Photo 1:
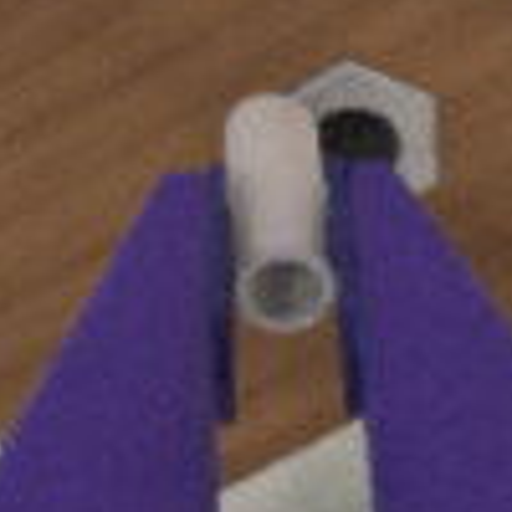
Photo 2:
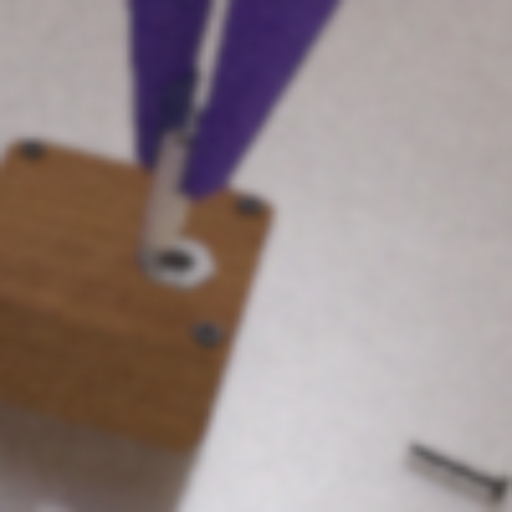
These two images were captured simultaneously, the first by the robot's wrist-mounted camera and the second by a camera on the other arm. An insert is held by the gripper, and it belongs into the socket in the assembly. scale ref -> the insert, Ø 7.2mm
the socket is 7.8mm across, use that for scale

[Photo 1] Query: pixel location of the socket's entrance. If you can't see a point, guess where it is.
[352, 149]
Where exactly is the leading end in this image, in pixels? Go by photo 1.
[270, 134]
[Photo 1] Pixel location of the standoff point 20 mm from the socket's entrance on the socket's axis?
[369, 285]
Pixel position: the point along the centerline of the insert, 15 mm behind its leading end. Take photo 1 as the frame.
[279, 233]
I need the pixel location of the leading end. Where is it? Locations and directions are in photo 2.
[159, 237]
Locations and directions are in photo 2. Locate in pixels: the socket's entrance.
[176, 259]
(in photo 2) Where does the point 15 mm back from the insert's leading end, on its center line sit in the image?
[175, 176]
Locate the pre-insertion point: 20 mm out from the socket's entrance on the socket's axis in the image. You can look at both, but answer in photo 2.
[197, 174]
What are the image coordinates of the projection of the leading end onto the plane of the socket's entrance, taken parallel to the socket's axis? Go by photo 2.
[159, 238]
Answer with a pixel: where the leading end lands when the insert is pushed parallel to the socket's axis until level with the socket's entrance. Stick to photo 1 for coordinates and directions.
[270, 133]
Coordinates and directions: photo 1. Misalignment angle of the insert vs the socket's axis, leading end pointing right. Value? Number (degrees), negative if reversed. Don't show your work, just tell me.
-1
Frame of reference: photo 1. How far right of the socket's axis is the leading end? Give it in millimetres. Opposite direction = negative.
-6
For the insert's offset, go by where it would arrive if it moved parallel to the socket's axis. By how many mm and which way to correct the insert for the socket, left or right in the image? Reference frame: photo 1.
6 mm right
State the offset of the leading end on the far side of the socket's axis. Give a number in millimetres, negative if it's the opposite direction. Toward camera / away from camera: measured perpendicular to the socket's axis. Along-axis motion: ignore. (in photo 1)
-2
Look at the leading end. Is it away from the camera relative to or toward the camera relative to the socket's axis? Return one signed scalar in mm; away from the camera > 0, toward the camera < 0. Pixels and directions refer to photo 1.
-2
